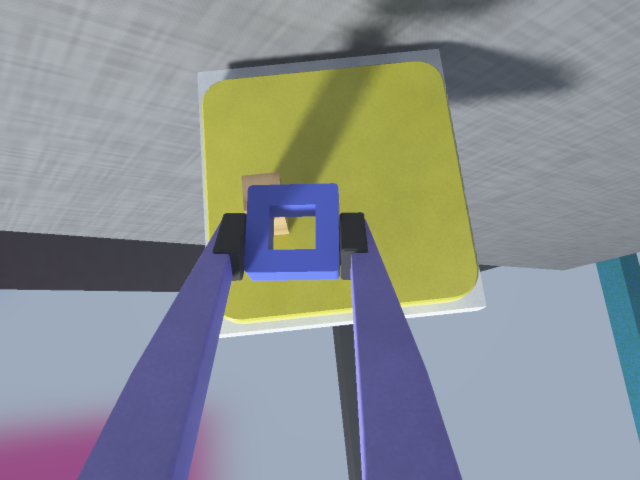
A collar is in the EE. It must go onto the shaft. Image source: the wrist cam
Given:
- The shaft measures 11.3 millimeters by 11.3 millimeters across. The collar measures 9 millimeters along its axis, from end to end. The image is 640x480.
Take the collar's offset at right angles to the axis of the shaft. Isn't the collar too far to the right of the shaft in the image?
Yes
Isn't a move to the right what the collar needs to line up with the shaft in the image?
No
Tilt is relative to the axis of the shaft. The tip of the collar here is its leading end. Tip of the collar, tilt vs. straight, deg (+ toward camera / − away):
4°
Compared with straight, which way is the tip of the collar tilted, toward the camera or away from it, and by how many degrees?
Toward the camera, 4°
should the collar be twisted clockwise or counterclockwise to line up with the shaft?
counterclockwise
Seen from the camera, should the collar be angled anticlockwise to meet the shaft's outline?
Yes
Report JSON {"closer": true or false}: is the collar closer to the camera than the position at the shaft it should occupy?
{"closer": true}
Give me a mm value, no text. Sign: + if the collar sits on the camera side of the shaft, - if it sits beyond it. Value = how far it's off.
18.8
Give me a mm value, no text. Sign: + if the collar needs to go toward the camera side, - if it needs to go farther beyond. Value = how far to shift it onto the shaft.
-18.8
